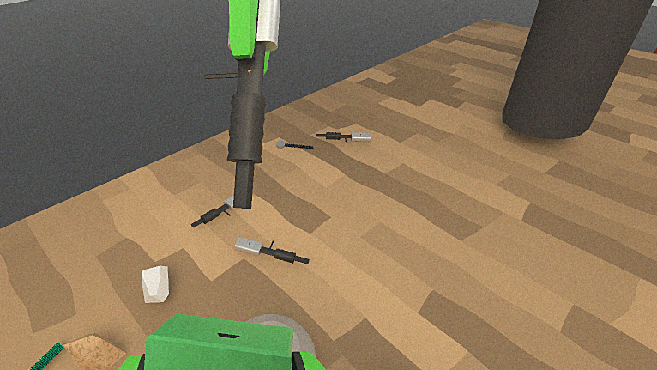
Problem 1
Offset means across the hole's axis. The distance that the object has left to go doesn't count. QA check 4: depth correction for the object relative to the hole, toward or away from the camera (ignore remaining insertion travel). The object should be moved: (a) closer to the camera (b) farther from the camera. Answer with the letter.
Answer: a
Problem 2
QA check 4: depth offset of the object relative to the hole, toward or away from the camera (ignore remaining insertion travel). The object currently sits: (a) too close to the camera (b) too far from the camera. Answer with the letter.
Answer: b
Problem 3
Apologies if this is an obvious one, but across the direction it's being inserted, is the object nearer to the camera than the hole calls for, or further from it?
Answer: further
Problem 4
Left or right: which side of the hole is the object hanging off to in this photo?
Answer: right
